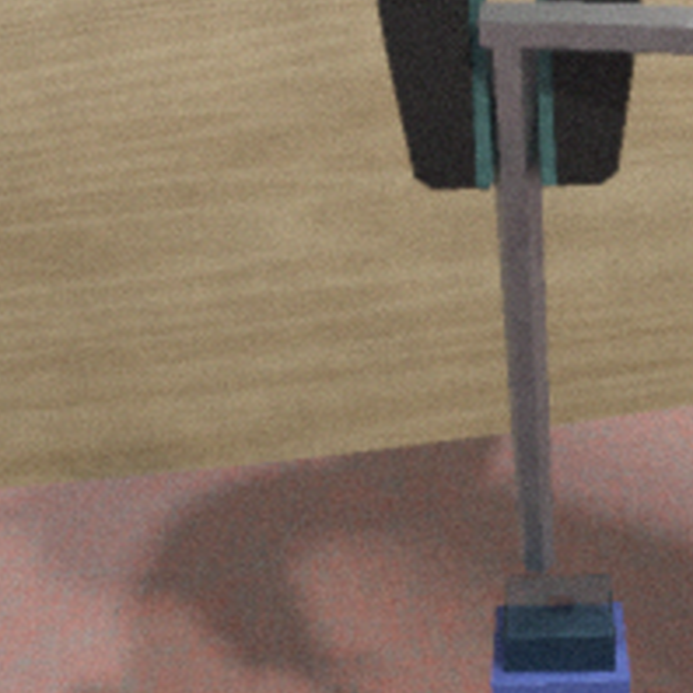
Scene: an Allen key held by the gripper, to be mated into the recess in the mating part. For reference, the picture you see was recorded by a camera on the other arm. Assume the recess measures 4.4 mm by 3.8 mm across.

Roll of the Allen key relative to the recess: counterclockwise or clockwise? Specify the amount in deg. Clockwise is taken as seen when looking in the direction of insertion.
Hard to tell from this view: probably between 23° clockwise and 17° counterclockwise. A closer look or another angle would help.

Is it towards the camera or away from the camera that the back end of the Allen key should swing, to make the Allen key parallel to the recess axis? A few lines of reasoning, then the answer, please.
If it were straight, the Allen key would be seen about 55° from end-on
It's seen about 37° from end-on
Its back end leans 55 - 37 = 18° towards the camera, so its tip points away from the camera
Answer: away

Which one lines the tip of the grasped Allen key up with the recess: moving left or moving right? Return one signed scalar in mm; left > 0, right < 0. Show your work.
Tip at (537, 562), recess at (558, 602)
Gap along the axis ≈ 2.5 mm
Pushed straight in, it lands at (538, 579)
Its miss has a component of 20.1 px left
Scale that way ≈ 8.87 px/mm
Offset = 20.1 / 8.87 = 2.3 mm
Answer: -2.3

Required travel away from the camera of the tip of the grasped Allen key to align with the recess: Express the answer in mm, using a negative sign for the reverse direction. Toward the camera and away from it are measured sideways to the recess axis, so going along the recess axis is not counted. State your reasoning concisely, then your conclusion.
Tip at (537, 562), recess at (558, 602)
Gap along the axis ≈ 2.5 mm
Pushed straight in, it lands at (538, 579)
Its miss has a component of 24.0 px away from the camera
Scale that way ≈ 5.16 px/mm
Offset = 24.0 / 5.16 = 4.7 mm
Answer: -4.7
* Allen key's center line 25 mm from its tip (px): (529, 405)
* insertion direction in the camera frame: [0.04, 0.95, 0.31]
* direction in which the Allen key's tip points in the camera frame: [0.05, 0.80, 0.60]
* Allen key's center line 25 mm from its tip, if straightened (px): (530, 360)
